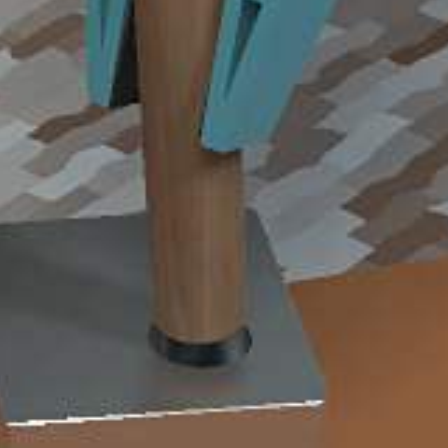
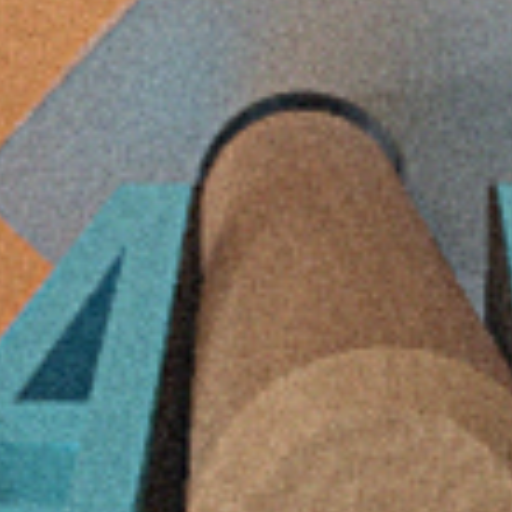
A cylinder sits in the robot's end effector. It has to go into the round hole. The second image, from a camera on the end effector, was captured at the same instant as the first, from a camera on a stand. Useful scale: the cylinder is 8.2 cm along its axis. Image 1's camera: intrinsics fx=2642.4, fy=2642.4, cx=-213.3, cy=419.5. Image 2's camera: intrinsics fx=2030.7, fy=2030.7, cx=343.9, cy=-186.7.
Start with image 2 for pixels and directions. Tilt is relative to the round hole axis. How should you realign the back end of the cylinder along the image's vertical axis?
Tilt it down
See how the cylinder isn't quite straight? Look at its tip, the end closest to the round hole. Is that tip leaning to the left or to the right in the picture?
Left
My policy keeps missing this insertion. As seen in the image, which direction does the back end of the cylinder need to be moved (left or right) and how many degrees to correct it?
Left, 4 degrees
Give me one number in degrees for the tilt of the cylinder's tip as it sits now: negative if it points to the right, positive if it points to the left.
+4°
